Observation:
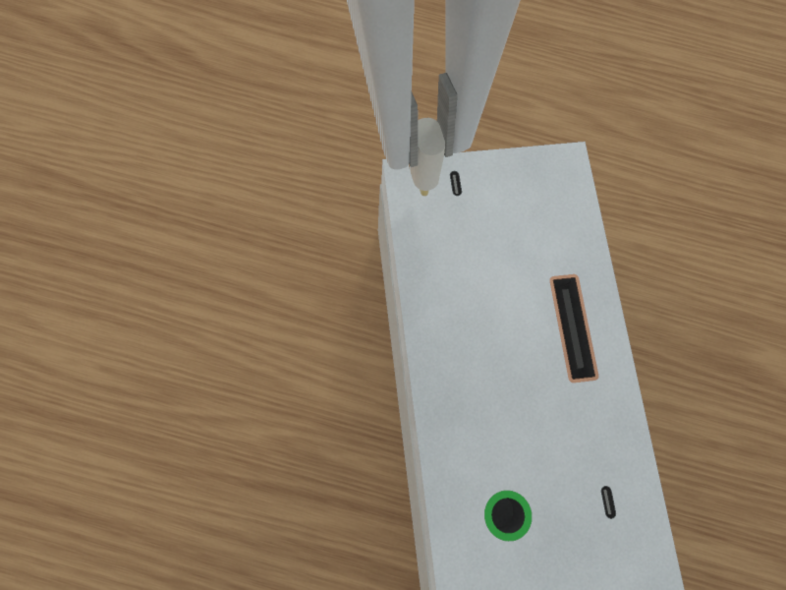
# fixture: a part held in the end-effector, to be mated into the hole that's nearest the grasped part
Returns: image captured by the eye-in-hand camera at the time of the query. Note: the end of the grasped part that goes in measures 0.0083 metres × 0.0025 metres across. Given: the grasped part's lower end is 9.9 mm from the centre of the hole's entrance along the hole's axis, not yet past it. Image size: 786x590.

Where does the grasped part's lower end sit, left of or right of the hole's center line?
Left

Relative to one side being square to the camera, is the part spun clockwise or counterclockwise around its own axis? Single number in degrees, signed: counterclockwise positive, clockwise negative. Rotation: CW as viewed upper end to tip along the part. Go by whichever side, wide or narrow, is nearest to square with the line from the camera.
+23

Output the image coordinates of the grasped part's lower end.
[421, 184]

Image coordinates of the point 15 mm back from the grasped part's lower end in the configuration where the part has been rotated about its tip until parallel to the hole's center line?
[426, 161]

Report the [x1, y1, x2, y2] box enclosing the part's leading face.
[415, 172, 428, 196]

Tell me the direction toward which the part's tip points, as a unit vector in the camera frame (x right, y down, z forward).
[-0.03, 0.29, 0.96]

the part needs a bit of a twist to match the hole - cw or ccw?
cw

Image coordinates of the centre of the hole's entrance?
[455, 183]

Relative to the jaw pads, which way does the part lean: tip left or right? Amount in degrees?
1° left

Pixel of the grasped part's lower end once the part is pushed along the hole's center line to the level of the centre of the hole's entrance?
[419, 198]

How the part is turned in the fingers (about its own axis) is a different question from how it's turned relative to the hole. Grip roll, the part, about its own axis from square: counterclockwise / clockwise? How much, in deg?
3° clockwise

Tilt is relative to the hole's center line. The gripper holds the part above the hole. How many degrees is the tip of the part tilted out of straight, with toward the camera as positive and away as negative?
+2°

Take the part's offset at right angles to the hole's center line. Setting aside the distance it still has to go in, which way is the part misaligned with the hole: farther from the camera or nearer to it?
Nearer

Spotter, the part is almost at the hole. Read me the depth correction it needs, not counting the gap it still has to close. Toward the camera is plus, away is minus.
-8 mm

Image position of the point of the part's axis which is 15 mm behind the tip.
[425, 159]

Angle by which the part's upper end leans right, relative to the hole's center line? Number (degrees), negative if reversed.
-1
